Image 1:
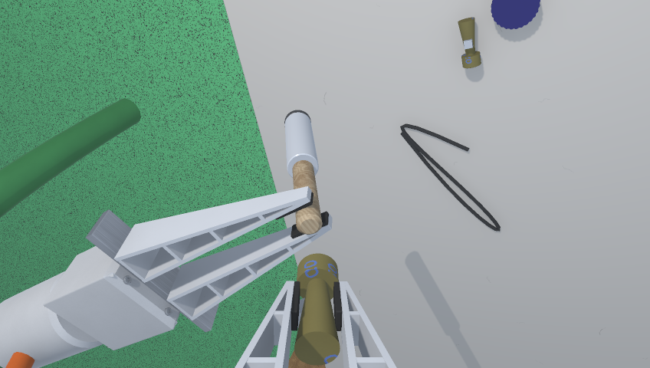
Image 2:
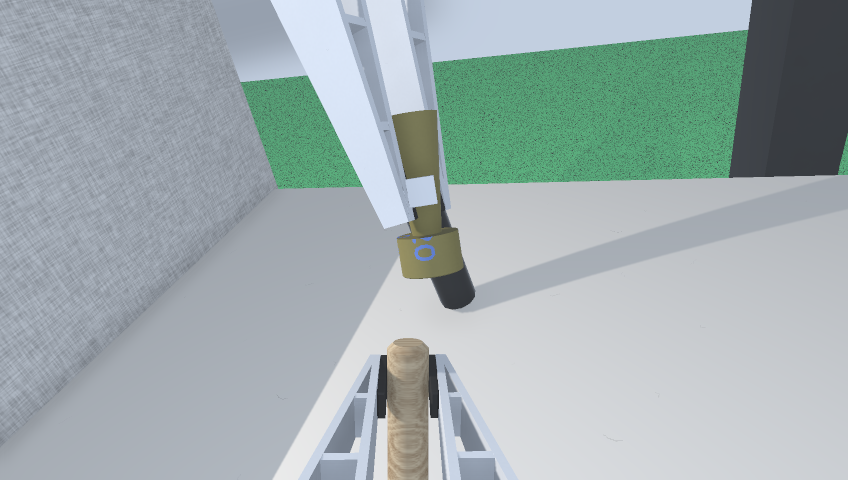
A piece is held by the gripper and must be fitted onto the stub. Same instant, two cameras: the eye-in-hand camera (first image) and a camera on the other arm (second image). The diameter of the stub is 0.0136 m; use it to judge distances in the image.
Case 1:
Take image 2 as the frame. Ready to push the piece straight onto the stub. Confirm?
Not yet. Swing the piece's back end 9° right, pivoting on its leading end. Shift the piece 8.0 mm left and 2.1 mm away from the camera. Then guide it straight on.
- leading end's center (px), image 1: (317, 269)
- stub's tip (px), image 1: (309, 226)
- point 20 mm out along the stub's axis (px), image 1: (312, 252)
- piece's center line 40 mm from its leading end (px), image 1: (317, 331)
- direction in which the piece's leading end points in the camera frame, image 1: [-0.01, -0.42, 0.91]
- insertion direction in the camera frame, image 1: [-0.10, -0.53, 0.84]
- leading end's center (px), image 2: (433, 271)
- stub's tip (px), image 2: (407, 342)
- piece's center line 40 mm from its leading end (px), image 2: (413, 143)
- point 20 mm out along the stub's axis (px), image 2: (407, 281)
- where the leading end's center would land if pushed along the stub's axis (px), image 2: (432, 344)
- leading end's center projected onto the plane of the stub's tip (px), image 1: (313, 238)

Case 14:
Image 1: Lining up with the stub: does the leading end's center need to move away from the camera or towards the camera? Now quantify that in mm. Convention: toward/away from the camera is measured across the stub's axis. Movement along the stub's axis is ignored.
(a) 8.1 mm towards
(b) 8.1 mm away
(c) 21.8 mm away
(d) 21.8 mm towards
a

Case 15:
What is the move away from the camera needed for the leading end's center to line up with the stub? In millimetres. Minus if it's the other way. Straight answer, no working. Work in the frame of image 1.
-8.1

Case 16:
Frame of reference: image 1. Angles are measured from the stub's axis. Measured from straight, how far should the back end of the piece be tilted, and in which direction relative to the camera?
8°, away from the camera

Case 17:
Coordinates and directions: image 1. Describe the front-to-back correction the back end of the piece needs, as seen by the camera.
Leaning away from the camera
